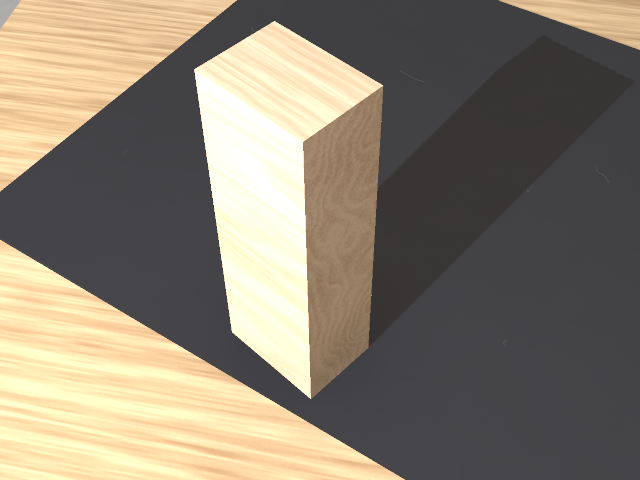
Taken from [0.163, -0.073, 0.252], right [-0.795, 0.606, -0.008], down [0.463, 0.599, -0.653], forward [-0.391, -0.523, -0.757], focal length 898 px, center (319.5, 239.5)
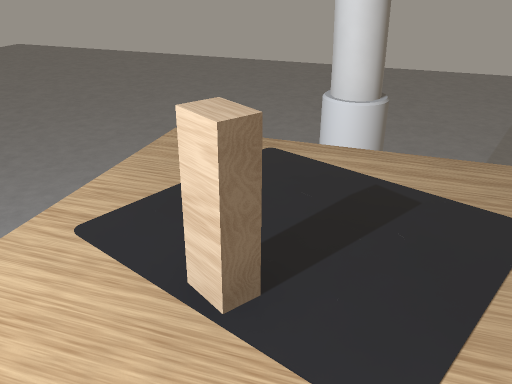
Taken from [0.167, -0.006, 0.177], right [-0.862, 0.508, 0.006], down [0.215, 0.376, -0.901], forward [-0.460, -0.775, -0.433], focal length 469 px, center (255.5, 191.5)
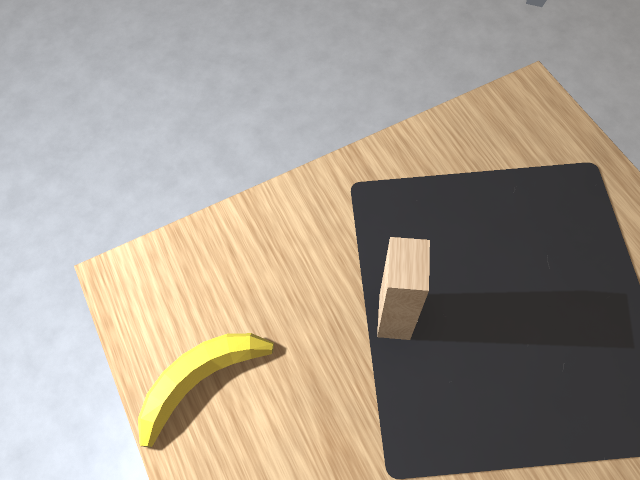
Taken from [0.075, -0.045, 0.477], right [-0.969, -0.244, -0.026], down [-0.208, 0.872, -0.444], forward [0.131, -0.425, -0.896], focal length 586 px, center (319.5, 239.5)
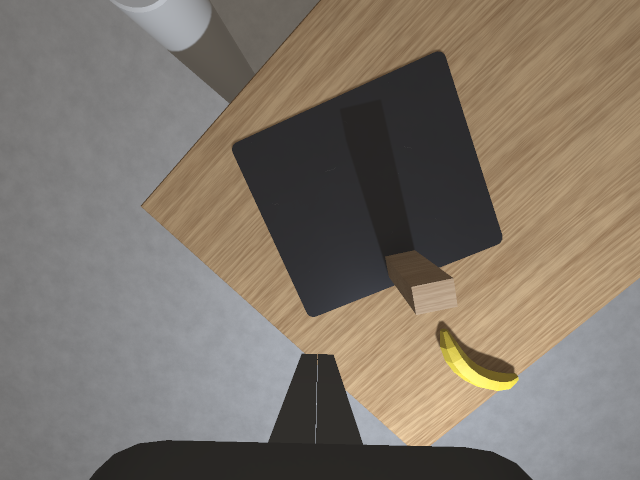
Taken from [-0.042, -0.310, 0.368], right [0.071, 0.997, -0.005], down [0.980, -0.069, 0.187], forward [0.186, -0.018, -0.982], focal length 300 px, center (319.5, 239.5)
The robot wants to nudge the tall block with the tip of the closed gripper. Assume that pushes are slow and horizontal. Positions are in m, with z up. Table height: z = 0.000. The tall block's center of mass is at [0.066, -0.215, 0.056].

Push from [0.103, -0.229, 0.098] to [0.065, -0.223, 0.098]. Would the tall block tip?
Yes
